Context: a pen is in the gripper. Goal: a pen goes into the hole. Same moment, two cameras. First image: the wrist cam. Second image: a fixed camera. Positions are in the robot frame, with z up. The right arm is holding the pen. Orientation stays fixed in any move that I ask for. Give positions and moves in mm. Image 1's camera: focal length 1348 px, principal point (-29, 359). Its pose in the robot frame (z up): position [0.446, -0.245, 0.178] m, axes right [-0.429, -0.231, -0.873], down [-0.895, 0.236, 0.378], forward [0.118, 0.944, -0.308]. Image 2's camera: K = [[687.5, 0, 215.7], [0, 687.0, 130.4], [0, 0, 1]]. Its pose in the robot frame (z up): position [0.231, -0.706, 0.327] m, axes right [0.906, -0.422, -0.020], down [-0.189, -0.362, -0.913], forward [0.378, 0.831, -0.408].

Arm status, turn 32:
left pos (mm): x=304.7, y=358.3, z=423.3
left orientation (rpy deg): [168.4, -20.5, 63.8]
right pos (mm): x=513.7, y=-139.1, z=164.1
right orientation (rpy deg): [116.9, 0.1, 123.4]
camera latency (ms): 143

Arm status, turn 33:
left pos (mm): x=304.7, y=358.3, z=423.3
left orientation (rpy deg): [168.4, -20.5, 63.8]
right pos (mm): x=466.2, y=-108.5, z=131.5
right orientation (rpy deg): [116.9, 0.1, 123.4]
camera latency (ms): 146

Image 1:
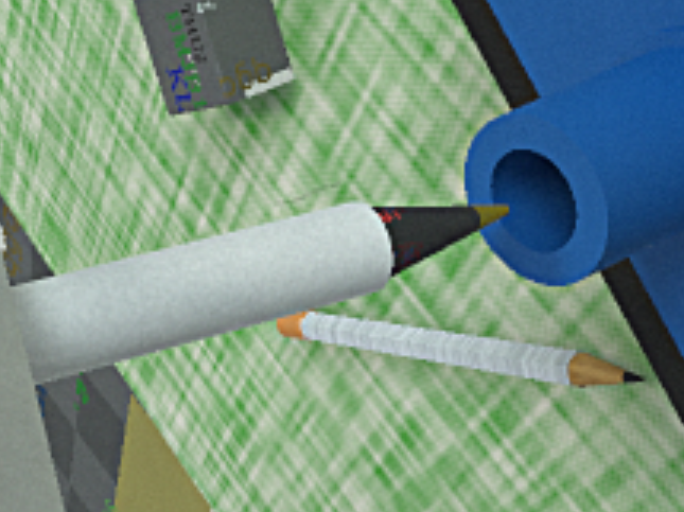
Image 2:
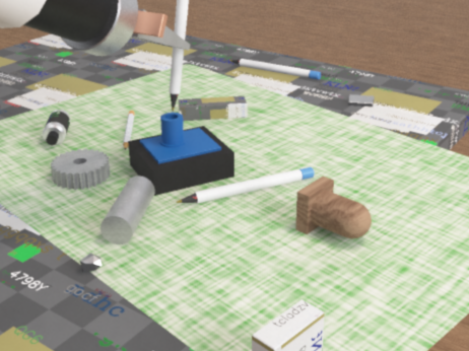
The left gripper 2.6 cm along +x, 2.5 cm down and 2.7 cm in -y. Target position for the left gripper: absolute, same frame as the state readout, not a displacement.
x=330.7, y=331.3, z=398.3
